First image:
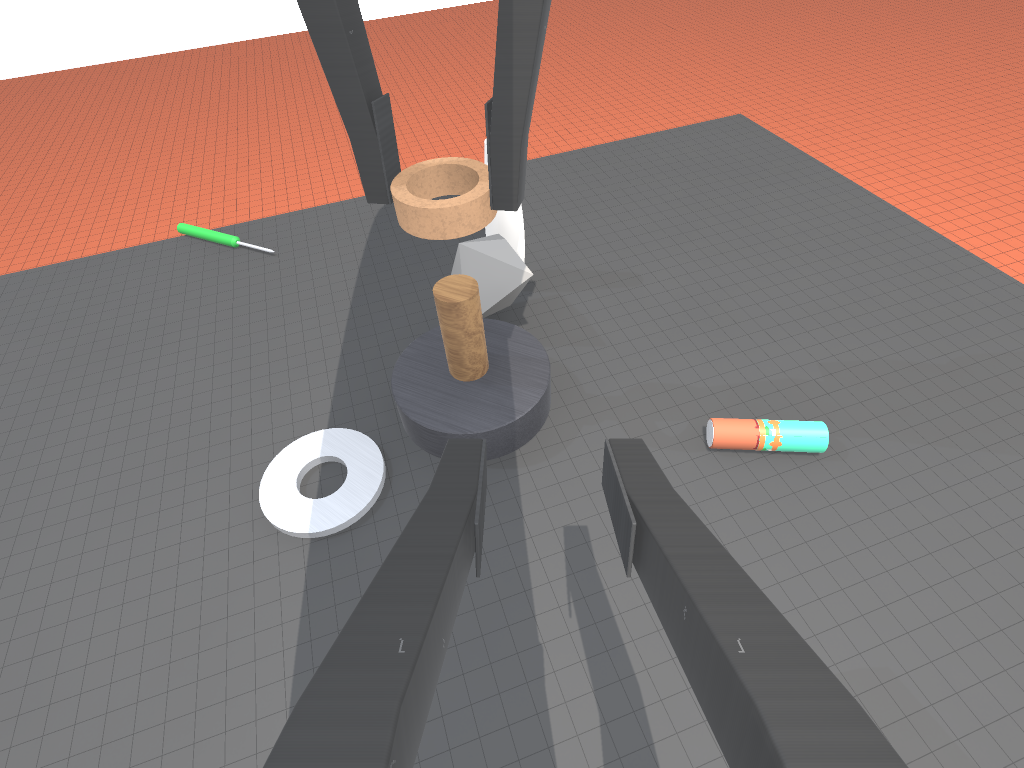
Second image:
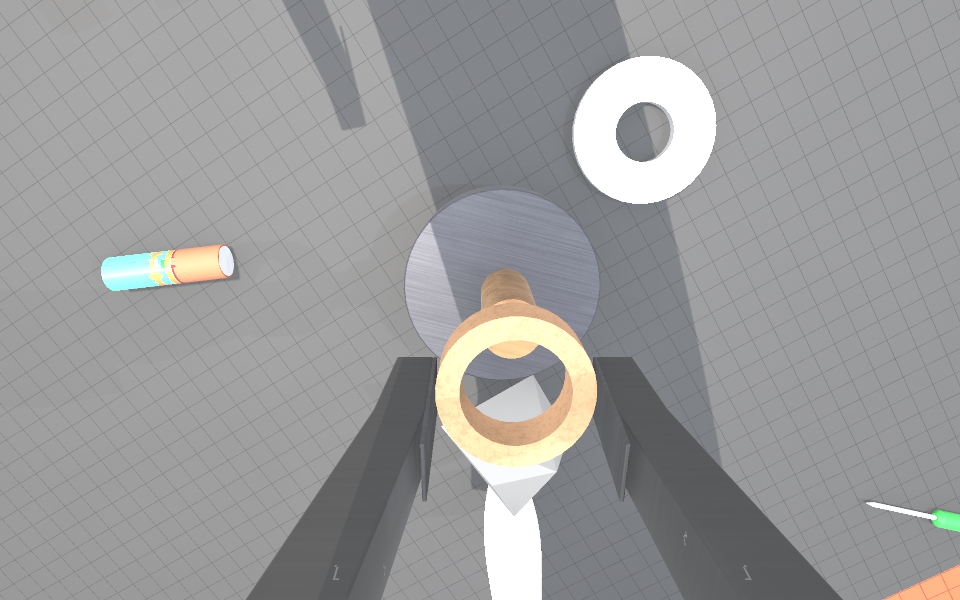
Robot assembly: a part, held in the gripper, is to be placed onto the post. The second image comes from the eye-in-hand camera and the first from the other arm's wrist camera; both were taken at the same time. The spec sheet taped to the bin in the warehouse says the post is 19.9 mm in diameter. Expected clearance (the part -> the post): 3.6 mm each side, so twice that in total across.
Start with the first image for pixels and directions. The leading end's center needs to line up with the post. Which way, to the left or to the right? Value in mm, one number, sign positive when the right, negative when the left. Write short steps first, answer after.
Leading end at (447, 212), post at (455, 288)
Gap along the axis ≈ 35.5 mm
Pushed straight on, it lands at (459, 286)
Its miss has a component of 4.5 px to the right
Scale that way ≈ 2.31 px/mm
Offset = 4.5 / 2.31 = 1.9 mm
So: -1.9

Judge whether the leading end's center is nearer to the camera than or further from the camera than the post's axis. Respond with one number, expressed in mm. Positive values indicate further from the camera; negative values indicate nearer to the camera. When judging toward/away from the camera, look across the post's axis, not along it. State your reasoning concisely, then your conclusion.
The first image: leading end at (447, 212), post at (455, 288)
The second image: leading end at (513, 374), post at (511, 329)
Let g be the gap along the axis, d the offset away from the first image's camera, and s the offset to the right in the first image
s ≈ 1.9 mm
In the first image it looks 28.8 mm out along the axis: 0.8 g + 0.6 d = 28.8
In the second image it looks 11.6 mm out along the axis: 0.3 g + 0.94 d + 0.18 s = 11.6
Solving: g = 35.5 mm, d = 0.6 mm
So: 0.6
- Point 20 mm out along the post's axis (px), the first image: (448, 248)
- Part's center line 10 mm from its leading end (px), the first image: (443, 188)
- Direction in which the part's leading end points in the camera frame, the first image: [0.06, 0.68, 0.73]
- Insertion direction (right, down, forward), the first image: [0.06, 0.68, 0.73]
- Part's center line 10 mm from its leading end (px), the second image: (515, 389)
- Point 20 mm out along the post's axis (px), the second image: (515, 349)
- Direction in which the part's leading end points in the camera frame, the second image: [0.00, -0.25, 0.97]
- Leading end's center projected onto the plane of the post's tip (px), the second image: (507, 333)

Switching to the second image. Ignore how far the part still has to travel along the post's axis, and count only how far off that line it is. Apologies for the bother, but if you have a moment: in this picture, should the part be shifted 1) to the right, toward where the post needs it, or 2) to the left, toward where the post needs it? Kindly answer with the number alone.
1
